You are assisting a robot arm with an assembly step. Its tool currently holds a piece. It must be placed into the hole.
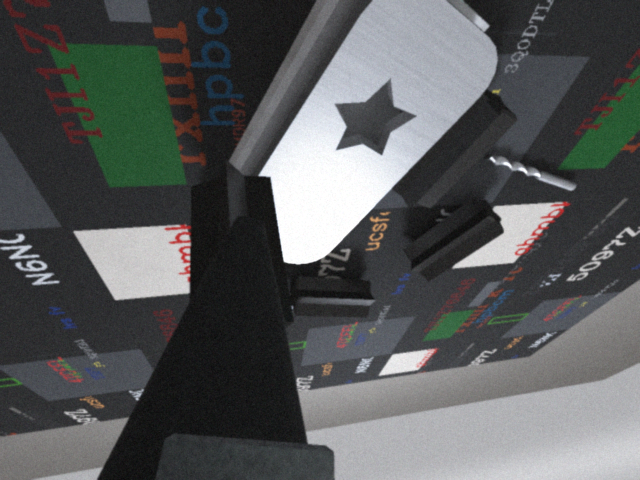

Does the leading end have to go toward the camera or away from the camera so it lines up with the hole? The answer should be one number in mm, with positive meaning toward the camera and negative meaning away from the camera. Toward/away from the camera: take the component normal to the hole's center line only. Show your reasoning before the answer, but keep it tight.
Leading end at (233, 188), hole at (371, 122)
Gap along the axis ≈ 9.8 mm
Pushed straight in, it lands at (232, 168)
Its miss has a component of 10.3 px away from the camera
Scale that way ≈ 2.45 px/mm
Offset = 10.3 / 2.45 = 4.2 mm
Answer: 4.2

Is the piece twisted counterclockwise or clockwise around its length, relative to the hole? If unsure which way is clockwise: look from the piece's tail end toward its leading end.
Counterclockwise

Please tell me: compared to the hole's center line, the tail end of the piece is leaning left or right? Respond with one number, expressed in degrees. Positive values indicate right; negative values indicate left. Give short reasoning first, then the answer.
Leading end at (233, 188)
10 mm back along its center line: (235, 211)
If it were straight, that would be at (235, 211)
The difference has a component of 0.1 px right
At about 3.25 px/mm, that's 0.1 / 3.25 = 0.0 mm
Its tail end leans asin(0.0 / 10) = 0° that way
Answer: 0

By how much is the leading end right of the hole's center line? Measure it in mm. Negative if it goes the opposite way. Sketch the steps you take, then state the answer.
Leading end at (233, 188), hole at (371, 122)
Gap along the axis ≈ 9.8 mm
Pushed straight in, it lands at (232, 168)
Its miss has a component of 146.4 px left
Scale that way ≈ 3.02 px/mm
Offset = 146.4 / 3.02 = 48.5 mm
Answer: -48.5

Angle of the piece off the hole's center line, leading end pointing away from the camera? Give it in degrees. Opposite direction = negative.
0
